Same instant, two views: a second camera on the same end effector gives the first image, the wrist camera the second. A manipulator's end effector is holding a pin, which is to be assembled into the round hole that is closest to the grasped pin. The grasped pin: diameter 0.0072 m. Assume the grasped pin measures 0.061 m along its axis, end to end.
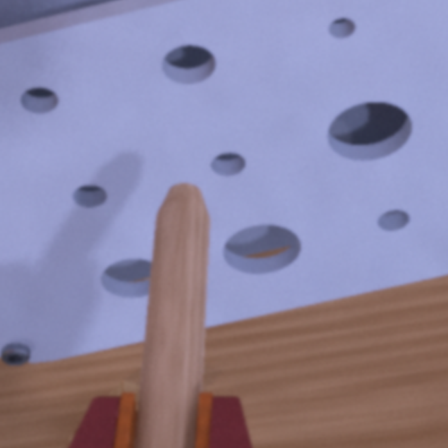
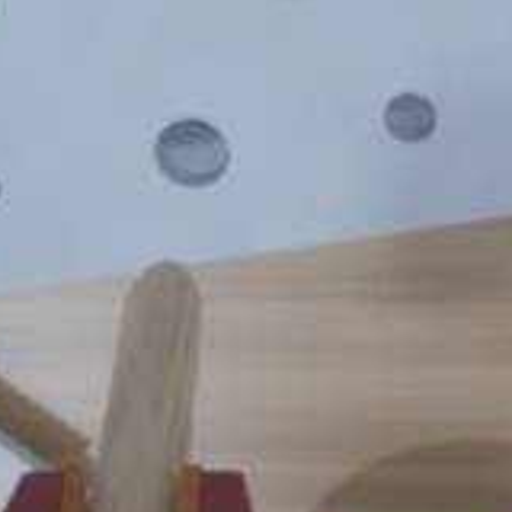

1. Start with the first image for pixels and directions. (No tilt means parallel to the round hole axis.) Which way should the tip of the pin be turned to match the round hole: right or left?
Left
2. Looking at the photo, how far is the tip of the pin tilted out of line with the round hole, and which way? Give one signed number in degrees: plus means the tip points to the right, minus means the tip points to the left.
6°
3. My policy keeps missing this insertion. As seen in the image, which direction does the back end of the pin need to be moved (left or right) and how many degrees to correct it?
Right, 6 degrees
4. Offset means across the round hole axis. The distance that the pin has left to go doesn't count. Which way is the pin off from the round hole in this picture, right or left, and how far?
Left, 1.6 mm
